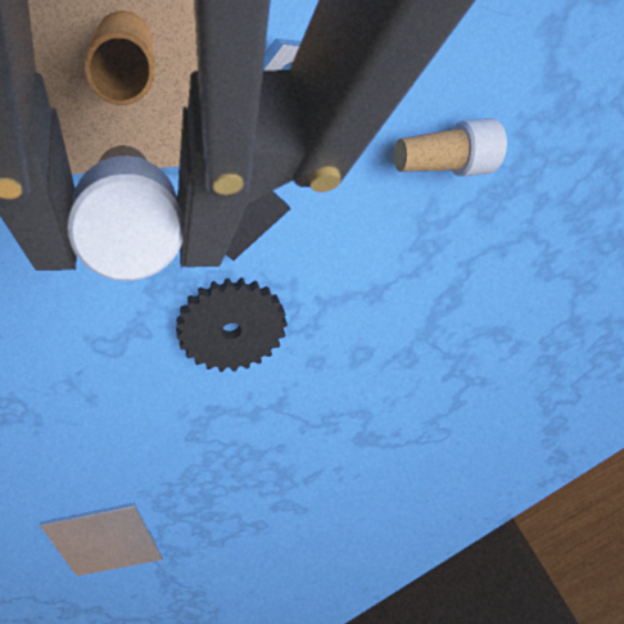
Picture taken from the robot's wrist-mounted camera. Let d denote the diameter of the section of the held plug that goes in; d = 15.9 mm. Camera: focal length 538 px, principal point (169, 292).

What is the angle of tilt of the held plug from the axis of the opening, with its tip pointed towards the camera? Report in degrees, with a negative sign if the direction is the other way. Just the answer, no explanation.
-5

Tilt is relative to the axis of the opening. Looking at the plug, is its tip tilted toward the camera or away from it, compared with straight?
away

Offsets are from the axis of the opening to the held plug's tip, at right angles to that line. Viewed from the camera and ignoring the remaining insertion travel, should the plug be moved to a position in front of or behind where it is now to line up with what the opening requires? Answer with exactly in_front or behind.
in_front

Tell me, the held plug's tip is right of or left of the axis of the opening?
right

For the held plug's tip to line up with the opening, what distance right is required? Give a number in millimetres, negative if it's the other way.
-3

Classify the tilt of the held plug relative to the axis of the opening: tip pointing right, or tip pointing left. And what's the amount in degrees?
left, 2°

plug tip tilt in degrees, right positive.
-2
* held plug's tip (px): (123, 171)
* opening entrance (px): (120, 70)
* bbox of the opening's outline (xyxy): [90, 37, 149, 100]
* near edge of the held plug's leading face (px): (125, 145)
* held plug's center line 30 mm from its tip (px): (126, 217)
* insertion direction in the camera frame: [-0.04, -0.57, 0.82]
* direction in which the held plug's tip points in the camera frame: [-0.09, -0.50, 0.86]

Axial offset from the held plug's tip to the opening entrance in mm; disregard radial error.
Unclear from nearly end-on: roughly 16 to 33 mm. A side view would help.
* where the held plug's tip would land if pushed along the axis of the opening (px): (125, 136)
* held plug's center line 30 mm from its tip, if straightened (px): (119, 228)
